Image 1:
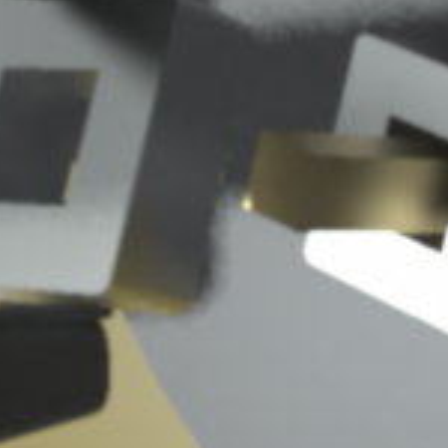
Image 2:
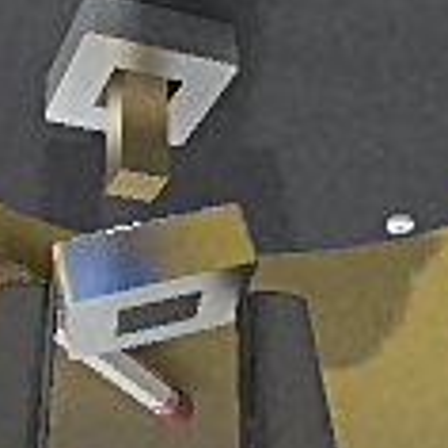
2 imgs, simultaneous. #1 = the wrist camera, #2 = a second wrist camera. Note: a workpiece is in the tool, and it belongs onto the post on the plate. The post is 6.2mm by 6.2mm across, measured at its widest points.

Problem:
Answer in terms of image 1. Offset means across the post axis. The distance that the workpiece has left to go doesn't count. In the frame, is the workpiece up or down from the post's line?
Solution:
It's up from the line in the frame.
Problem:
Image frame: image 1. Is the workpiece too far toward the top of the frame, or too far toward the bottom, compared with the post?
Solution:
Too far toward the top
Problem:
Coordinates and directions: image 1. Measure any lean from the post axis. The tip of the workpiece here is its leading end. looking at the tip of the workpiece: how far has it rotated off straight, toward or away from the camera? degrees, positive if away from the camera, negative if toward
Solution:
+3.0°
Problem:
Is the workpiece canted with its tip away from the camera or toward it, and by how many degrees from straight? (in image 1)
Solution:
Tip away from the camera, 3.0°
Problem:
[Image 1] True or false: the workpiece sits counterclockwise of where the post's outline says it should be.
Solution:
True.
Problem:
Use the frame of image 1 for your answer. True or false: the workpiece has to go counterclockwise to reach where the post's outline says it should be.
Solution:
False.
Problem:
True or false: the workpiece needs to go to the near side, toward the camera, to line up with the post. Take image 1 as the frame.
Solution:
True
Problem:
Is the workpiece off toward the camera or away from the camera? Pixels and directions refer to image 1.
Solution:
away from the camera
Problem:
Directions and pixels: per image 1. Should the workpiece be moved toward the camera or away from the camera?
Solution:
toward the camera
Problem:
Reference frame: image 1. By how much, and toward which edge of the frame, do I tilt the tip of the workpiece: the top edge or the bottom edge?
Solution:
14.9° toward the top edge
